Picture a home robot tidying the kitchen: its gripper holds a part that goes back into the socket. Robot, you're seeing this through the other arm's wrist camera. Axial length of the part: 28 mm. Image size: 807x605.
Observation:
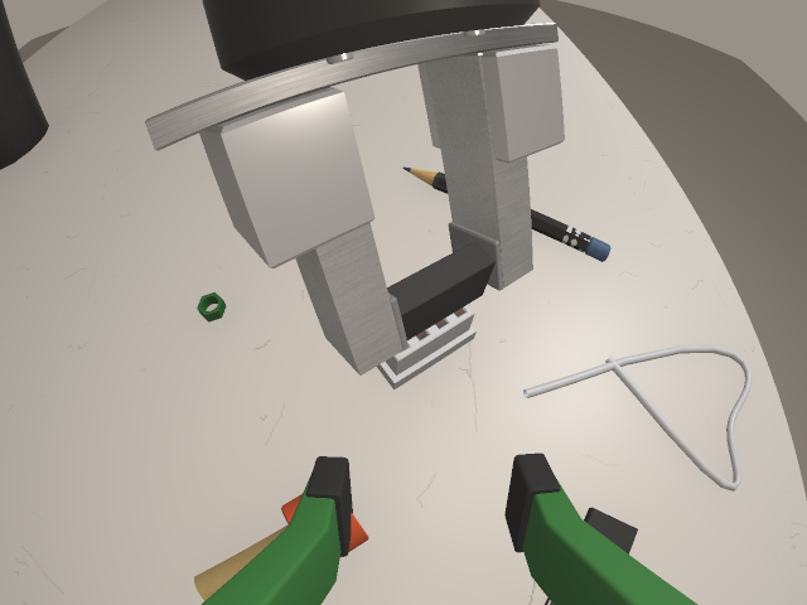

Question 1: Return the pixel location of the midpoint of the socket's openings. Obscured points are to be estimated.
(430,327)

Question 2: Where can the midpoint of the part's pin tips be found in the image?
(428,326)

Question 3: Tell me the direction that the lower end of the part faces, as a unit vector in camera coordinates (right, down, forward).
[-0.07, 0.54, 0.84]

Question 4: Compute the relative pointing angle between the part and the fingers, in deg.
26°

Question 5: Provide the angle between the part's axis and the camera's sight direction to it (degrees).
31°

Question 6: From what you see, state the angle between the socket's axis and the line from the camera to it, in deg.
32°

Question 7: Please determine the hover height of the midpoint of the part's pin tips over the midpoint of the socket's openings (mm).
2.0 mm

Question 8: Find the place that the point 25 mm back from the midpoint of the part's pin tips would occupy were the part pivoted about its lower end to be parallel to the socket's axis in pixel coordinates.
(438,279)

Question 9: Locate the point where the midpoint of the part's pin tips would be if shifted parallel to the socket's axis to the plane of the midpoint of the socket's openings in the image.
(427,329)

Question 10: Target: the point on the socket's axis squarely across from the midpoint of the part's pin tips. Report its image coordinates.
(431,323)

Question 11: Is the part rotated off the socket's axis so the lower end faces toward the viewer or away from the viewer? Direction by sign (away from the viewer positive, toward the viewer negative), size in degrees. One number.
1

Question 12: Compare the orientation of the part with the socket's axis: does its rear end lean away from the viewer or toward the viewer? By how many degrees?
toward, 1°

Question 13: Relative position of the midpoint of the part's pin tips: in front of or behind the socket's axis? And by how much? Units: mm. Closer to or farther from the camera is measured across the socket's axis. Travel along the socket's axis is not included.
in front, 1.2 mm

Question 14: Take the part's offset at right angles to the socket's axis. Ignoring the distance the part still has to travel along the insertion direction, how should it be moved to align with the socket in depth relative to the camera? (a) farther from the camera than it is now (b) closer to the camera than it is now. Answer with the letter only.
a

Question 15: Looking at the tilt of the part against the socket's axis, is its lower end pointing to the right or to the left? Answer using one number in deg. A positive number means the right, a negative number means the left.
-1
